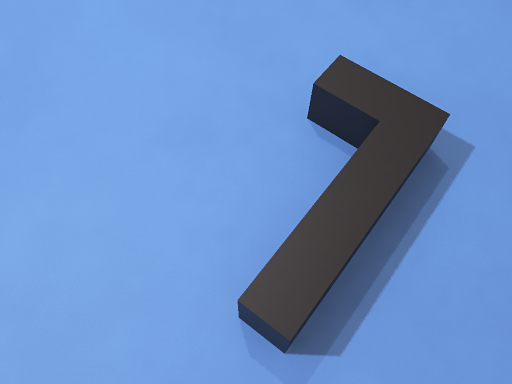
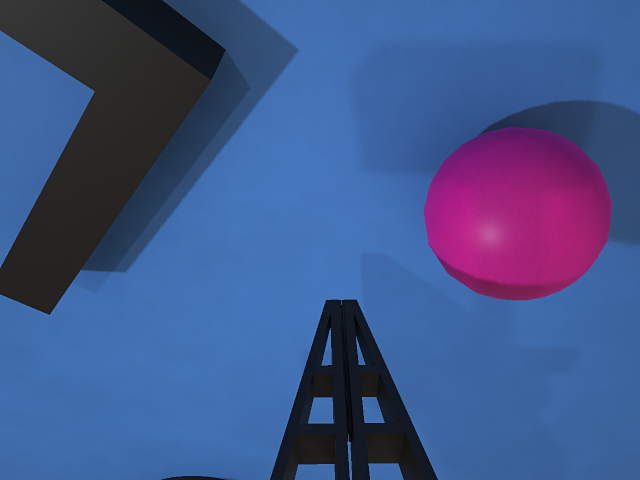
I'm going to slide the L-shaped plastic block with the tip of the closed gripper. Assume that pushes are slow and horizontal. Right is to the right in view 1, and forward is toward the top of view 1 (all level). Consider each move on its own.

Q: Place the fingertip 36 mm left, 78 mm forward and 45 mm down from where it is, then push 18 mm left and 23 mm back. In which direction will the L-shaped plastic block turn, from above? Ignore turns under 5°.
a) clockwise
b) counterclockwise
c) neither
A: c

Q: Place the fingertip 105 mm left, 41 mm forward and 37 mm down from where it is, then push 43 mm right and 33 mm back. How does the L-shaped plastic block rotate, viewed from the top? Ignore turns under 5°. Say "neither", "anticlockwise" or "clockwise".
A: anticlockwise

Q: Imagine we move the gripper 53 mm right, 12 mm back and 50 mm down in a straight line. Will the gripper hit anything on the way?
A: Yes.

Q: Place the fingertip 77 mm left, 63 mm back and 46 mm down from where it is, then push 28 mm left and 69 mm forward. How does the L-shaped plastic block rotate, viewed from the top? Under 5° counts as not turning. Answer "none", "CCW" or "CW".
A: CW

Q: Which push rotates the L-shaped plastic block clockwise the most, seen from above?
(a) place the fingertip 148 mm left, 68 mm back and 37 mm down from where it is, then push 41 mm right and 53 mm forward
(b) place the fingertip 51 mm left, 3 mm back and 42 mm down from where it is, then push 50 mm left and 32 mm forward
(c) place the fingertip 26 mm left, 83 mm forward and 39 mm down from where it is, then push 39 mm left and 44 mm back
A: (b)

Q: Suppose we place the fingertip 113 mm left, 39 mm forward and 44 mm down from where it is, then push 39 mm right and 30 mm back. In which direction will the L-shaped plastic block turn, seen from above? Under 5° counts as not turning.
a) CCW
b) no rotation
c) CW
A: a

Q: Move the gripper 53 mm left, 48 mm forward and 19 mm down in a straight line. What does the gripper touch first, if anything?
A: Nothing

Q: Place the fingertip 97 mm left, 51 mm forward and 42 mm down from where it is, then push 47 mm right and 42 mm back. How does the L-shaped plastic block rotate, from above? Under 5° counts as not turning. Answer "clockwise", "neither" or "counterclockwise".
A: clockwise

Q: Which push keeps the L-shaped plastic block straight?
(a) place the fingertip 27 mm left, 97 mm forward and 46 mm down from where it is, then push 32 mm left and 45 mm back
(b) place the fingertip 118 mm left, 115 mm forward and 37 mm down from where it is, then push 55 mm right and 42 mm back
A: (a)

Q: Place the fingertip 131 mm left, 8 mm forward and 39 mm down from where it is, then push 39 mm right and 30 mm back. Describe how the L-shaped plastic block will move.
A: It slides, and turns counterclockwise by about 20° (seen from above).

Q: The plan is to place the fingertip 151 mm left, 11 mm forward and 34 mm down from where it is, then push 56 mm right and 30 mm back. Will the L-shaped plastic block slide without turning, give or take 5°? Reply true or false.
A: false

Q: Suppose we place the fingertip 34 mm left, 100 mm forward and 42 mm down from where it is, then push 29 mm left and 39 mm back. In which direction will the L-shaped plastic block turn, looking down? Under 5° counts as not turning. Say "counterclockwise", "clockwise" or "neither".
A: neither

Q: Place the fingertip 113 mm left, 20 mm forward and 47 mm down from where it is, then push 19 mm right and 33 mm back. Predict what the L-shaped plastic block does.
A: It slides, and turns counterclockwise by about 20° (seen from above).

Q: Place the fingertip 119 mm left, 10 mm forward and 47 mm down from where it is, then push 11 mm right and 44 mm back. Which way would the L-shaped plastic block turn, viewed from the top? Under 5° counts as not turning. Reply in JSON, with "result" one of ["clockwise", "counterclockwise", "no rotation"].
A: {"result": "counterclockwise"}

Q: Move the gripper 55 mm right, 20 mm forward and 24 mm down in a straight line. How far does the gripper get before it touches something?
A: About 31 mm
